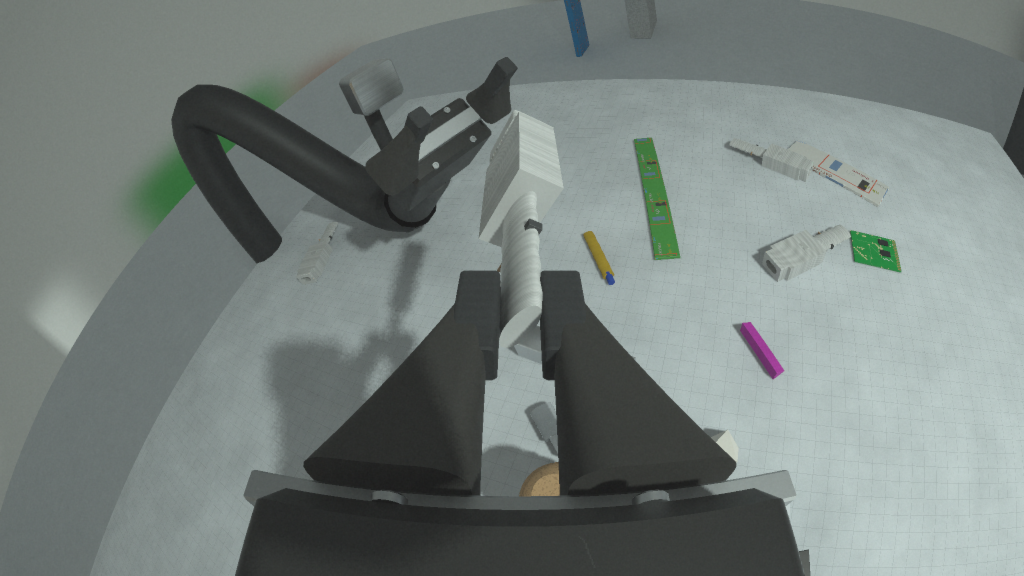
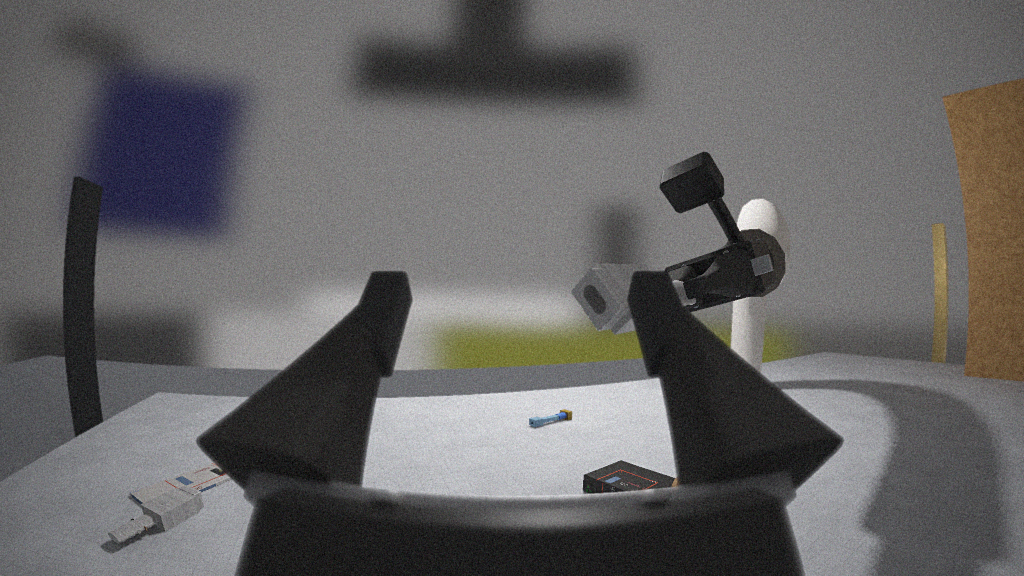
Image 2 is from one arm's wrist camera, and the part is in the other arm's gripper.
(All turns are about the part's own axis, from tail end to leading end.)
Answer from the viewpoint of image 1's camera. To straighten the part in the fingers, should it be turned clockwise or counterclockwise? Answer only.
counterclockwise

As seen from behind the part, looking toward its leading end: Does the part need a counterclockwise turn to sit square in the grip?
yes

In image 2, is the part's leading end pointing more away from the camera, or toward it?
toward
